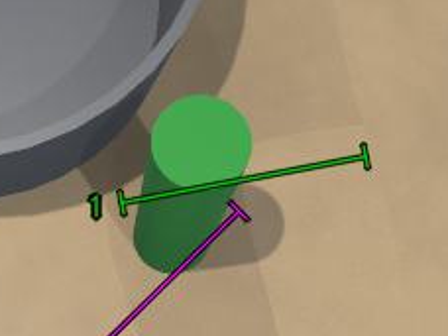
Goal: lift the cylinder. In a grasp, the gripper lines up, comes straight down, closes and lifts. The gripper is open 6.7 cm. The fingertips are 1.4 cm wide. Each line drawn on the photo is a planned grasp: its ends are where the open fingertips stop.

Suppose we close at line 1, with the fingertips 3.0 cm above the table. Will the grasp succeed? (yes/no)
yes
